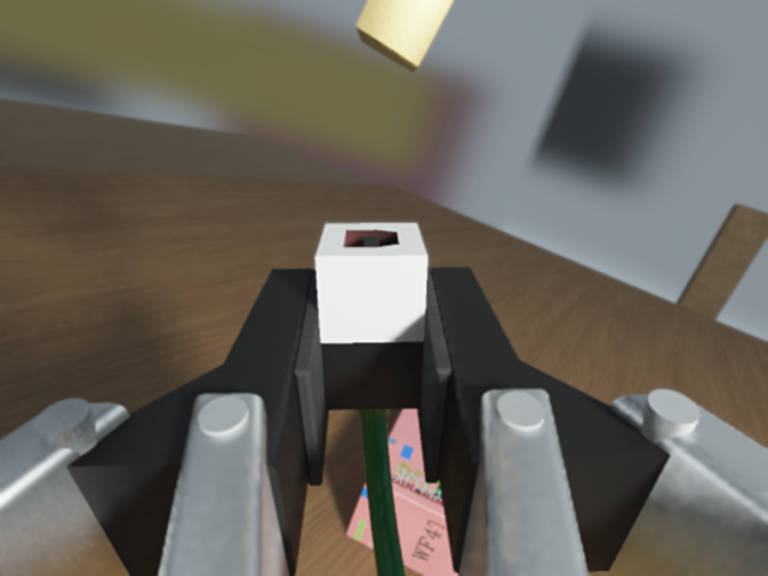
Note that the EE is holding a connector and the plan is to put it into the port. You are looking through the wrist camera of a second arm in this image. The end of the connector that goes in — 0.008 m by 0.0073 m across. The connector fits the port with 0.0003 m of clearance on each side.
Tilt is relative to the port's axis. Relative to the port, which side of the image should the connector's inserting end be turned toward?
Right
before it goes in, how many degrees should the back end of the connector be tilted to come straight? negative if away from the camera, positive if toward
+3°
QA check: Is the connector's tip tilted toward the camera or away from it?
The tip is tilted 3° toward the camera.
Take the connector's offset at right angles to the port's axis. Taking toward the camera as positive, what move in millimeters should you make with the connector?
-8 mm
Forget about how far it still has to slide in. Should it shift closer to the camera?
No
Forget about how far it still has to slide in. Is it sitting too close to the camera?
Yes
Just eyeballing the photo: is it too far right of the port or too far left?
It's too far right.
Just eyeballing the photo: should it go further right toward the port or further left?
It should go further left.
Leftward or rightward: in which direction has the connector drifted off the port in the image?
Rightward
